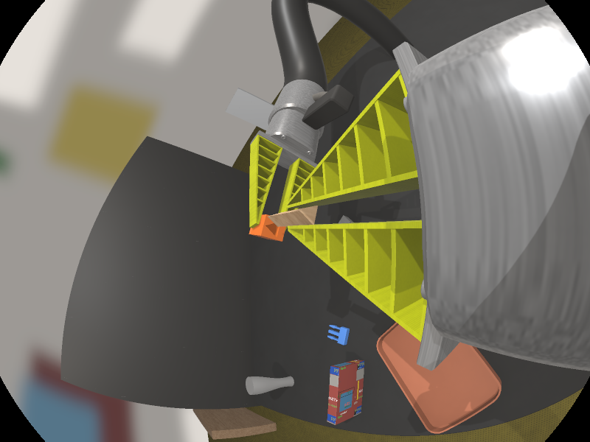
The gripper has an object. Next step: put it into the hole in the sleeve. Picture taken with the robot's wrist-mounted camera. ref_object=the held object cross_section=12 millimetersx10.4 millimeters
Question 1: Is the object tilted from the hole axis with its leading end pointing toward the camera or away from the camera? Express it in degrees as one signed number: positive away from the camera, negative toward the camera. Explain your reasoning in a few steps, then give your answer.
If it were straight, the object would be seen about 25° from end-on
It's seen about 19° from end-on
Its tail end leans 25 - 19 = 6° toward the camera, so its leading end points away from the camera
So: 6
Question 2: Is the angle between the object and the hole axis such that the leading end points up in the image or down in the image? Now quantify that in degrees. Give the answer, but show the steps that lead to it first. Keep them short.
Leading end at (275, 218)
50 mm back along its center line: (302, 214)
If it were straight, that would be at (310, 216)
The difference has a component of 1.3 px up in the image
At about 1.67 px/mm, that's 1.3 / 1.67 = 0.8 mm
Its tail end leans asin(0.8 / 50) = 1° that way, so its leading end points down in the image
So: down, 1°
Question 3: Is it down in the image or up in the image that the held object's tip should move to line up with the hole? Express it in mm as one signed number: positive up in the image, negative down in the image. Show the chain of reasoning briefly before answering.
Leading end at (275, 218), hole at (274, 228)
Gap along the axis ≈ 8.5 mm
Pushed straight in, it lands at (271, 218)
Its miss has a component of 9.4 px up in the image
Scale that way ≈ 1.17 px/mm
Offset = 9.4 / 1.17 = 8.0 mm
So: -8.0
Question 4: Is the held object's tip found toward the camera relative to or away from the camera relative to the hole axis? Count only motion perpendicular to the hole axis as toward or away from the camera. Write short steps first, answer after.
Leading end at (275, 218), hole at (274, 228)
Gap along the axis ≈ 8.5 mm
Pushed straight in, it lands at (271, 218)
Its miss has a component of 3.1 px toward the camera
Scale that way ≈ 1.07 px/mm
Offset = 3.1 / 1.07 = 2.9 mm
So: toward
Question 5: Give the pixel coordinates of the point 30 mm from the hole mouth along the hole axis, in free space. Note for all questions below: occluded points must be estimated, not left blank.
(291, 228)
